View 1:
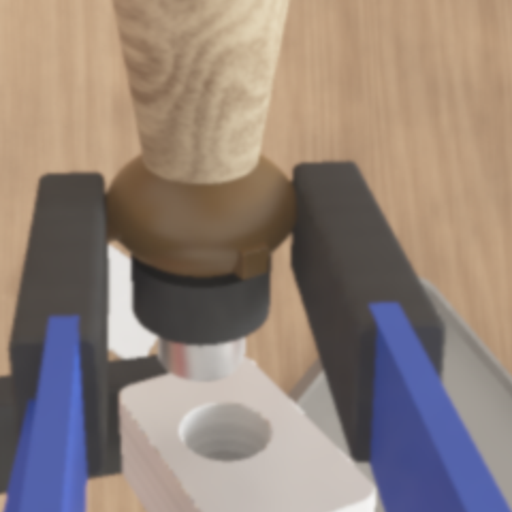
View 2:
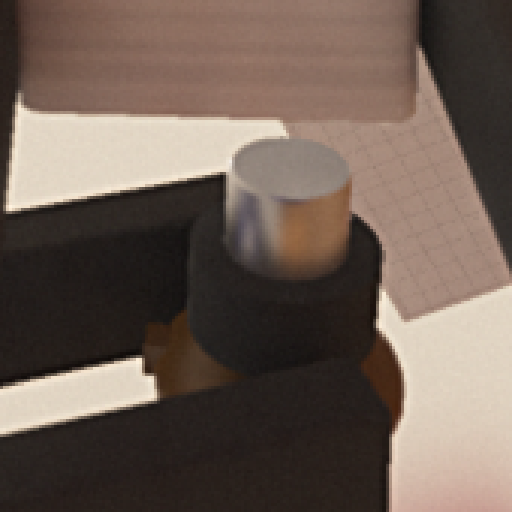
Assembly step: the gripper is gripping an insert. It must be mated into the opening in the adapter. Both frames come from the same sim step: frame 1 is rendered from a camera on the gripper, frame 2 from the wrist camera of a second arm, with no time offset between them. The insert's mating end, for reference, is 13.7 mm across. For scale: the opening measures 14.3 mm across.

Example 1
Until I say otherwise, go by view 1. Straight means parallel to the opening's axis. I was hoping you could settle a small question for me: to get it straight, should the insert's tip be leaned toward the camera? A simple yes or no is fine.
Yes
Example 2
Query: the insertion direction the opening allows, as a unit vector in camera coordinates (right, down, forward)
[0.04, 0.94, 0.35]
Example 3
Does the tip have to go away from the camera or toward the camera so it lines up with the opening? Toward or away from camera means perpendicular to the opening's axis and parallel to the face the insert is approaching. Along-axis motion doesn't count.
toward
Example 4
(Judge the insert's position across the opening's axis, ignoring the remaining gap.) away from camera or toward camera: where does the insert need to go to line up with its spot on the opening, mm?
toward camera, 4.1 mm
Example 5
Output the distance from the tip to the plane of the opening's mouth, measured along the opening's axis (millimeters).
11.2
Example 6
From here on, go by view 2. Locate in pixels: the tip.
(290, 166)
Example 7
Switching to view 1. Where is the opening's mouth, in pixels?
(225, 430)
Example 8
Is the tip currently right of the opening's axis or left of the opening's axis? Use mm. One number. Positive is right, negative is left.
-3.8
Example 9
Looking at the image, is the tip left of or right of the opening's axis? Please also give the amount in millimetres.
3.8 mm left
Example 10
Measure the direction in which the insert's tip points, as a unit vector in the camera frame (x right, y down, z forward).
[0.03, 0.92, 0.40]
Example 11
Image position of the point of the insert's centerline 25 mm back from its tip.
(200, 218)
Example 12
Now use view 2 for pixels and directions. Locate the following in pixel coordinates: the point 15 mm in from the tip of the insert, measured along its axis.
(283, 284)
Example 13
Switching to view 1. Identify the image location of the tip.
(200, 356)
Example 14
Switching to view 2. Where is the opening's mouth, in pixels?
(241, 66)
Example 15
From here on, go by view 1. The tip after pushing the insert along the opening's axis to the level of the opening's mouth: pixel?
(201, 414)
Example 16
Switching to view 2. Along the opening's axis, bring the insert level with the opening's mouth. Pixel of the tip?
(290, 74)
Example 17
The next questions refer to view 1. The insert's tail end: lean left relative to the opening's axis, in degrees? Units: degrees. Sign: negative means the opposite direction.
-1
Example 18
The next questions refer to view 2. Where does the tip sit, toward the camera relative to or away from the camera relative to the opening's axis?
toward
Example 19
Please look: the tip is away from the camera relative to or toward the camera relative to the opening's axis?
toward
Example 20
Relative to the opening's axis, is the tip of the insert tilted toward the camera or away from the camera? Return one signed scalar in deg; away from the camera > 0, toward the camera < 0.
0
